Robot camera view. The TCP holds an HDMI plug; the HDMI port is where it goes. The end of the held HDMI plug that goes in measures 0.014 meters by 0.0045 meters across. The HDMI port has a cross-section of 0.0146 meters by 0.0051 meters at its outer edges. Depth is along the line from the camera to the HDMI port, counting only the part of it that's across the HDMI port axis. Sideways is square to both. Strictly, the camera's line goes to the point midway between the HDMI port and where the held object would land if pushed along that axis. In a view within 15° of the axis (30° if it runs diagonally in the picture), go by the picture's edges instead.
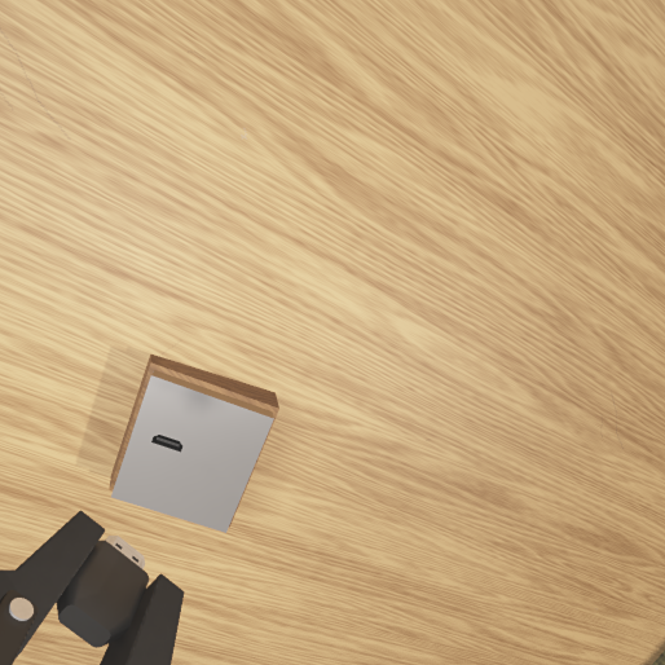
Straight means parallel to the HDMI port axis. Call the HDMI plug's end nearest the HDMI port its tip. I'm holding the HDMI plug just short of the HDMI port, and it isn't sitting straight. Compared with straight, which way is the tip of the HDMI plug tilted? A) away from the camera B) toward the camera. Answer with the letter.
A
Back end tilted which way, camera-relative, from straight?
Toward the camera.
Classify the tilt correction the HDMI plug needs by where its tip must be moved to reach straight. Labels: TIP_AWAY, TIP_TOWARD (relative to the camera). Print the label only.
TIP_TOWARD
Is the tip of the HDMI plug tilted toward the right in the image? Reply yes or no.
yes
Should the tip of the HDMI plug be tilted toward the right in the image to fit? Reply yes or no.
no
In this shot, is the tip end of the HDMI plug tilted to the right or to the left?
It's tilted to the right.
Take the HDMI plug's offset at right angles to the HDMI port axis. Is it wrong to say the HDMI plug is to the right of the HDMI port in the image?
Yes
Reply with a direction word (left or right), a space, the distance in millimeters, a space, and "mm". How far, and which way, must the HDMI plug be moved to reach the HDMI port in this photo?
right 1 mm
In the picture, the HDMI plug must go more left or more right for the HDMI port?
More right
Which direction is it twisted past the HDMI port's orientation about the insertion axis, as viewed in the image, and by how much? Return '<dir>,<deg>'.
clockwise,20.9
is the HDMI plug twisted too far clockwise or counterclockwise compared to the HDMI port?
clockwise
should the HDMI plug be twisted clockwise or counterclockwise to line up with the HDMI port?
counterclockwise
